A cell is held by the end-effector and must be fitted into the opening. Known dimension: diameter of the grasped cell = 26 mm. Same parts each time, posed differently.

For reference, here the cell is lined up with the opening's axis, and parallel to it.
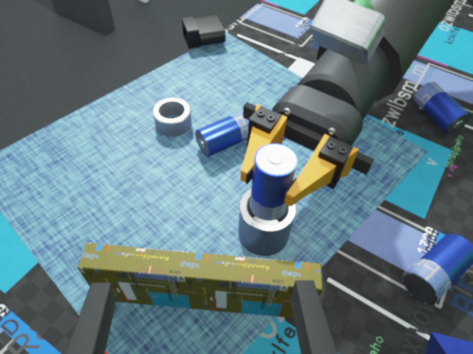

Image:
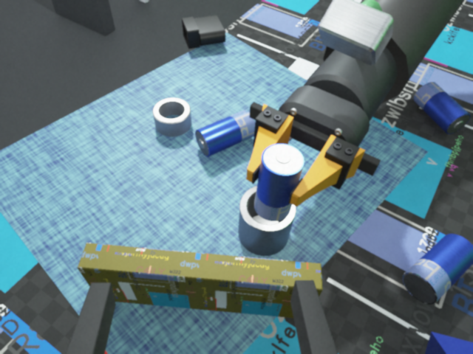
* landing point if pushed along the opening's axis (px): (272, 206)

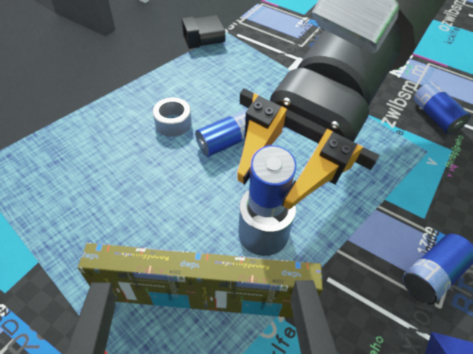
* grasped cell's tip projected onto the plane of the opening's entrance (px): (265, 209)

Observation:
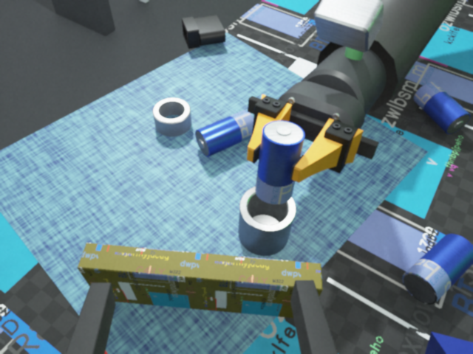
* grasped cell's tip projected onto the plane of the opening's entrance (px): (272, 200)

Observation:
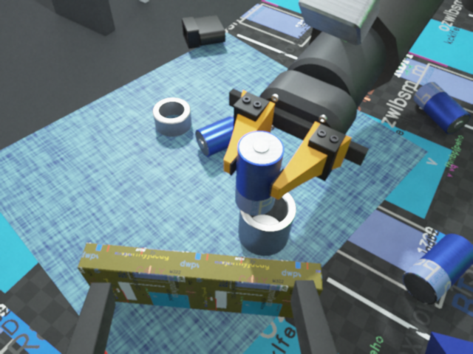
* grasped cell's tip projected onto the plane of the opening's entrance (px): (252, 215)

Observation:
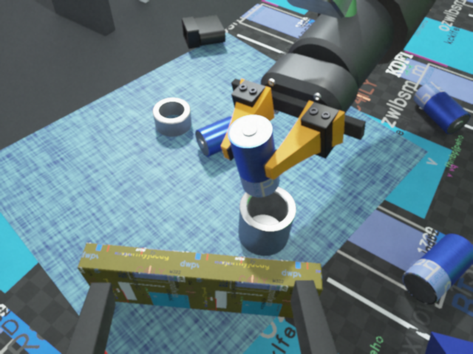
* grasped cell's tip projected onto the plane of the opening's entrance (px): (258, 198)

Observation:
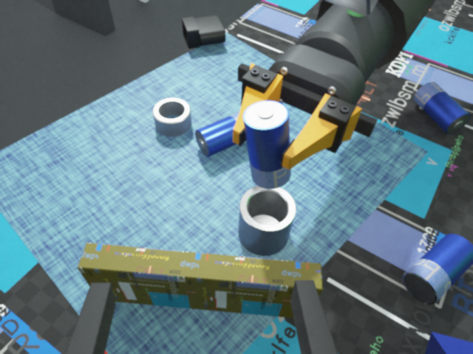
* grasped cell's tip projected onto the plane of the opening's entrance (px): (267, 200)

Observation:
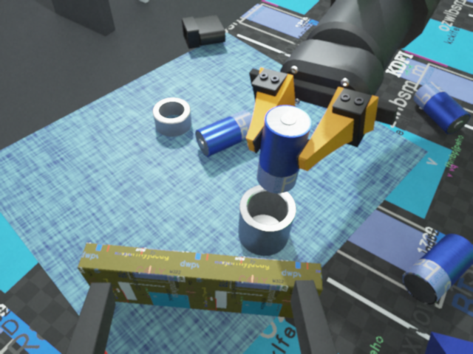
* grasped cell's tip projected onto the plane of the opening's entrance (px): (271, 204)
